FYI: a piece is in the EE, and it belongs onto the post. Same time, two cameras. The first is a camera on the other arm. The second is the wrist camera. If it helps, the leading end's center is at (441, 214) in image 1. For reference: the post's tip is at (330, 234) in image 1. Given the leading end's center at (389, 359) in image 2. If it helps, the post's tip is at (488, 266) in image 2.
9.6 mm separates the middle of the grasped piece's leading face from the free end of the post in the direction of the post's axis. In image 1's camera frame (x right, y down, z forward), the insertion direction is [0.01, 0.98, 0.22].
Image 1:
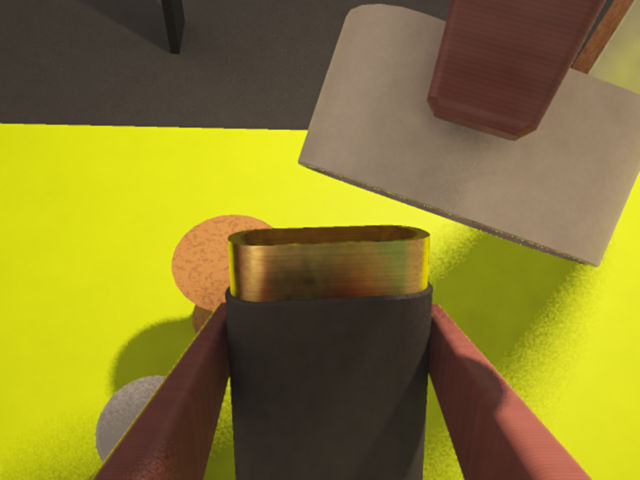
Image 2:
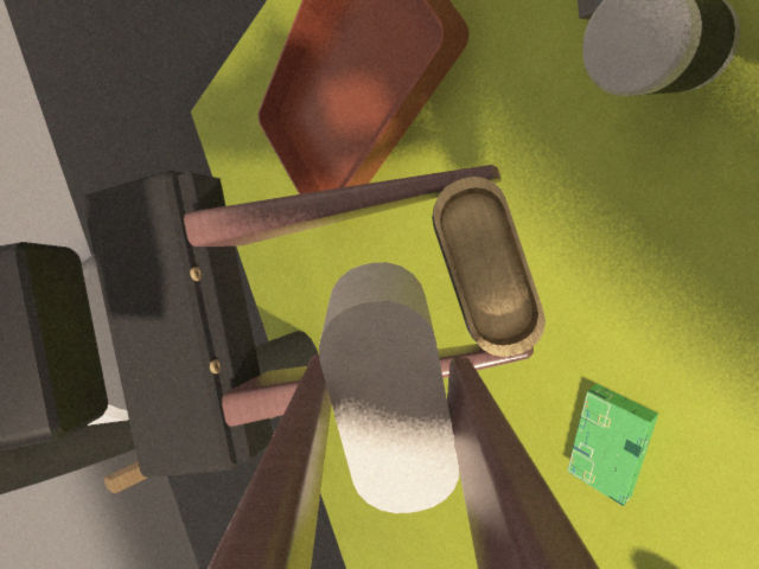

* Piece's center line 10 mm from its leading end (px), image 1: (462, 160)
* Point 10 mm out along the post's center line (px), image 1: (330, 193)
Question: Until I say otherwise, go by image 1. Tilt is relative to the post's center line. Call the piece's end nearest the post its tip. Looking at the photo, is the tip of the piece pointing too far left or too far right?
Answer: It's pointing too far left.
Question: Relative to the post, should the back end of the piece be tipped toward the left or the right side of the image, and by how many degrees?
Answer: Toward the left side, 19 degrees
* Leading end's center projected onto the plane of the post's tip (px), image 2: (394, 353)
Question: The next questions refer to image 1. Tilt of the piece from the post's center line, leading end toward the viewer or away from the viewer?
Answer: Toward
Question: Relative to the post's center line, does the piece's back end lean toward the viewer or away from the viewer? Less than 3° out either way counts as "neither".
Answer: Away
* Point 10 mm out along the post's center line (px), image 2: (490, 267)
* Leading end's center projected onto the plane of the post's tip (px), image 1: (438, 267)
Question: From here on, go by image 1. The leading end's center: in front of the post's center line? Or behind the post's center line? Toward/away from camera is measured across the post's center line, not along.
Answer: In front
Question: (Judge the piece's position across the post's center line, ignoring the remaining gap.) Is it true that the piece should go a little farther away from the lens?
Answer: Yes
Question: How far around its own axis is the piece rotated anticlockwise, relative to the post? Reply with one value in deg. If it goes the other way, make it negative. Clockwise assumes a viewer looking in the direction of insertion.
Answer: -9
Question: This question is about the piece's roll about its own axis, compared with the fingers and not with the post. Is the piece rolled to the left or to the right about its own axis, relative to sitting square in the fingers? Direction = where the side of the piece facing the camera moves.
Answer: Right
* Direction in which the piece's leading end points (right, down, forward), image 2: [0.00, -0.35, 0.94]
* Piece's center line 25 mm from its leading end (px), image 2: (392, 415)
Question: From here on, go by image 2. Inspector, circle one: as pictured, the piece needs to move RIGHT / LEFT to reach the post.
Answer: Right
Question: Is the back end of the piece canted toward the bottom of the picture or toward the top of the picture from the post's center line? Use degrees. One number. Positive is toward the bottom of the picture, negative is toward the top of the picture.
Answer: 18
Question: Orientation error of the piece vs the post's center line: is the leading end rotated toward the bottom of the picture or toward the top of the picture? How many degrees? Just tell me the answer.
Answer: Up, 18°
